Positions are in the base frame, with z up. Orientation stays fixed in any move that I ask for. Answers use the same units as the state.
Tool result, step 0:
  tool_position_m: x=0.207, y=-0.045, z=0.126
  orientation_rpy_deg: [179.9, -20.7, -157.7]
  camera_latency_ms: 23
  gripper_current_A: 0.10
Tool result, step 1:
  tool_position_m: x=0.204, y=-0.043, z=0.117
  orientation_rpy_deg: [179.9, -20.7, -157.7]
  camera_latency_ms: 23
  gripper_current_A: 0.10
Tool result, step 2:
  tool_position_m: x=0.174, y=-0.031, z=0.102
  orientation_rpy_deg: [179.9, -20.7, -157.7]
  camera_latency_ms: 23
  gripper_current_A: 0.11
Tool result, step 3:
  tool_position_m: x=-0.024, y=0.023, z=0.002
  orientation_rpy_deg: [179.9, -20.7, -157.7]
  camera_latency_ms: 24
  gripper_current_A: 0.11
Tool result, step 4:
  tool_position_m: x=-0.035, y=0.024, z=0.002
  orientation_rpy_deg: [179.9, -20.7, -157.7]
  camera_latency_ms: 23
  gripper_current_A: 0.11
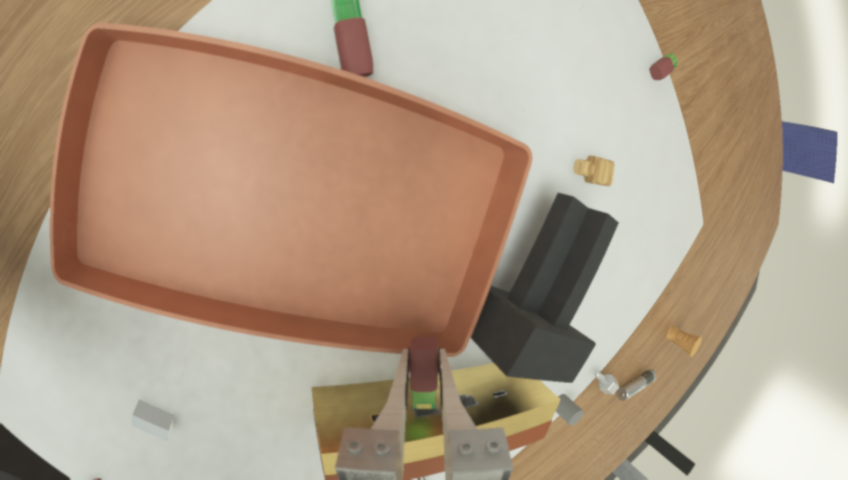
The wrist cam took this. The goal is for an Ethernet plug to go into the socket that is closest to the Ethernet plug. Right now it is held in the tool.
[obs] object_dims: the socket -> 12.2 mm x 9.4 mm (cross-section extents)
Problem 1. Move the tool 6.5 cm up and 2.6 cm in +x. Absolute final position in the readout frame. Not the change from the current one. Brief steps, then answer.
Now at x=-0.035, y=0.024, z=0.002
Move by x=0.026, y=0.000, z=0.065
x: -0.035 + 0.026 = -0.009
y: 0.024 + 0.000 = 0.024
z: 0.002 + 0.065 = 0.067
=> x=-0.009, y=0.024, z=0.067
